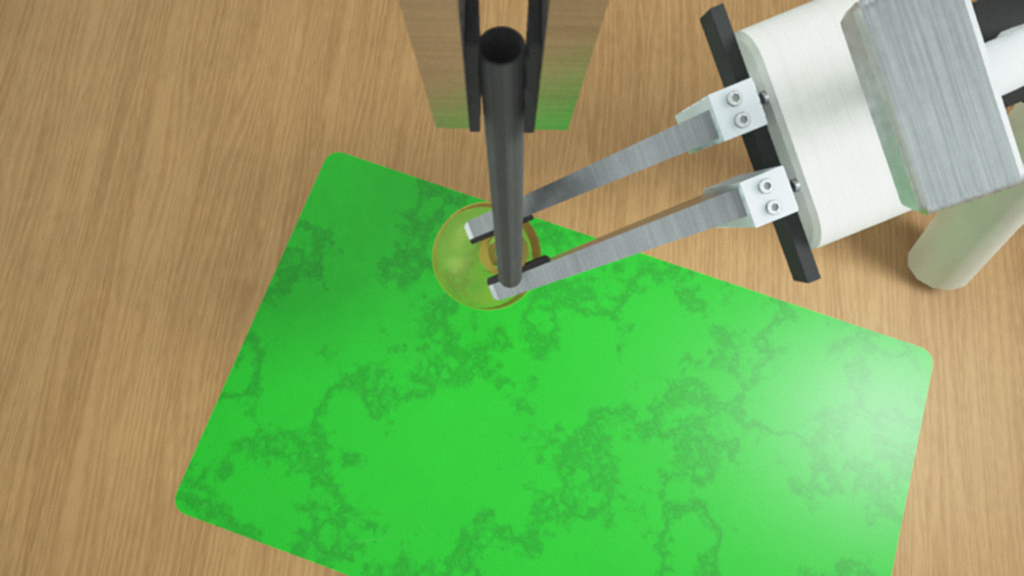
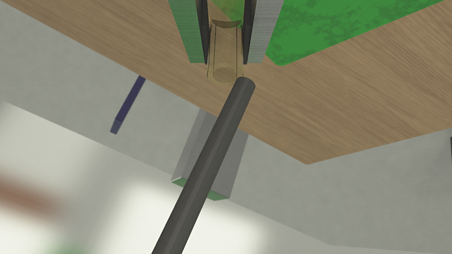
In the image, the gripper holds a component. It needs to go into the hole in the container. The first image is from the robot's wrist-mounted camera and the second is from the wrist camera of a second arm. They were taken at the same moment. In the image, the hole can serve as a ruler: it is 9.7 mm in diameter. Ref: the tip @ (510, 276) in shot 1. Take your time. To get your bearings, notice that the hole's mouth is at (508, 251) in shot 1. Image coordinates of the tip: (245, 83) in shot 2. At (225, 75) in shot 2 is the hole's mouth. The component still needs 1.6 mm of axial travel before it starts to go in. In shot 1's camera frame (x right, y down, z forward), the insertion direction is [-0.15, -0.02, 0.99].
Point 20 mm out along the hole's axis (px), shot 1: (517, 249)
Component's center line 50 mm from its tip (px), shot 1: (507, 218)
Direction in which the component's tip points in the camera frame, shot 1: [0.01, 0.31, 0.95]
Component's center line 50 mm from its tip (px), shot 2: (192, 197)
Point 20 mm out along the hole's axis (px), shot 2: (223, 118)
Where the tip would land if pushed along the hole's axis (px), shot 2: (245, 80)
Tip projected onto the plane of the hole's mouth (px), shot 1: (509, 276)

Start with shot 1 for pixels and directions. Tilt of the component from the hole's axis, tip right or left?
Right

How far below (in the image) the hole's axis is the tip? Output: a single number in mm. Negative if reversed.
+9.0

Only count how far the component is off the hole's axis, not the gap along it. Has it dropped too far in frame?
Yes

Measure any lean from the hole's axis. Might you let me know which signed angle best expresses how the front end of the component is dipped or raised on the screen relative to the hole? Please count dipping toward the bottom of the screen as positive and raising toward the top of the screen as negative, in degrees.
+19°

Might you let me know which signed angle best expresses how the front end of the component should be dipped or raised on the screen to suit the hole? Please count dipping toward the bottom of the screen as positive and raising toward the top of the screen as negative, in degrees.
-19°

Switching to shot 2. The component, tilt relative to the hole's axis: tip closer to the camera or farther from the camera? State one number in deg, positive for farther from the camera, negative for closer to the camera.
0

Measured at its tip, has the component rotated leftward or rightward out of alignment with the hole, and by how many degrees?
Rightward, 21°

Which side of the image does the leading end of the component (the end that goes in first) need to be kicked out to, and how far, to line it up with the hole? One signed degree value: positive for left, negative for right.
21°
